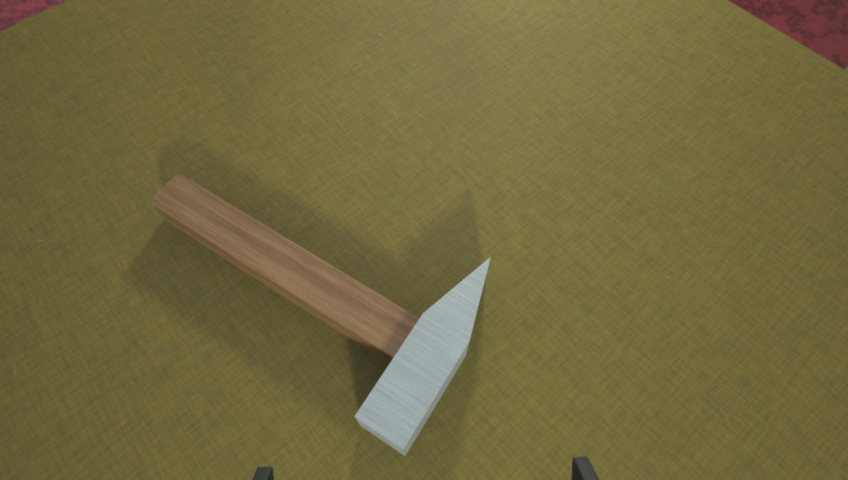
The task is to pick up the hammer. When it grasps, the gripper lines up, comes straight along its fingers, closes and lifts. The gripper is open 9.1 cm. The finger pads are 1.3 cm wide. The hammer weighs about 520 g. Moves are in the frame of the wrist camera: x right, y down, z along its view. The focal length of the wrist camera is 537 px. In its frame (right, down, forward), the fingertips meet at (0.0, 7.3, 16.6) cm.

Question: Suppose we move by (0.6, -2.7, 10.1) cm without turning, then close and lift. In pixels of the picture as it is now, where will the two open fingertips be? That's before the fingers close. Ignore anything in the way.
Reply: (343, 336) and (526, 331)

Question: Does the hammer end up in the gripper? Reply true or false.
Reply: false

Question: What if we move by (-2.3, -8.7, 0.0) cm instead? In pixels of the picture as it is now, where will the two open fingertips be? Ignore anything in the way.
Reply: (202, 200) and (497, 192)

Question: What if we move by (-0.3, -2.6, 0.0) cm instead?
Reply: (264, 399) and (559, 390)

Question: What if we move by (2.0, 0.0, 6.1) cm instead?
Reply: (362, 417) and (577, 410)

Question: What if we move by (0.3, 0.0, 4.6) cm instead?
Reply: (316, 429) and (546, 422)

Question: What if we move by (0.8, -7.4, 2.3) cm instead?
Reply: (317, 241) and (575, 234)
